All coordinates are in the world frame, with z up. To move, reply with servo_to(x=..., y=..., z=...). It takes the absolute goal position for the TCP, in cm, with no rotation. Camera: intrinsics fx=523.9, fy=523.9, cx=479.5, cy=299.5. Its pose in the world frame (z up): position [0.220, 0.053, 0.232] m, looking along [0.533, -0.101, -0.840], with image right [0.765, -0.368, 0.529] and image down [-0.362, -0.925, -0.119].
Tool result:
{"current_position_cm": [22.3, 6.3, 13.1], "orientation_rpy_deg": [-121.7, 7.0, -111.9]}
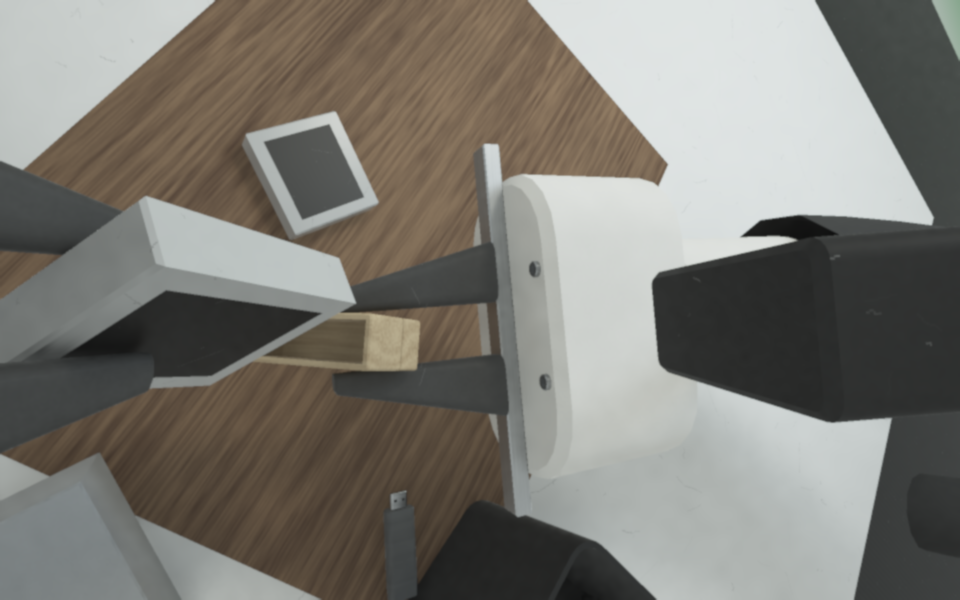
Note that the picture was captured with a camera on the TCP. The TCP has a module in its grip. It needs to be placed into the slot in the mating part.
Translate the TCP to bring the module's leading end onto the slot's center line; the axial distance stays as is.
servo_to(x=21.5, y=6.5, z=11.7)
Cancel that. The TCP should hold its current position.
servo_to(x=22.3, y=6.3, z=13.1)
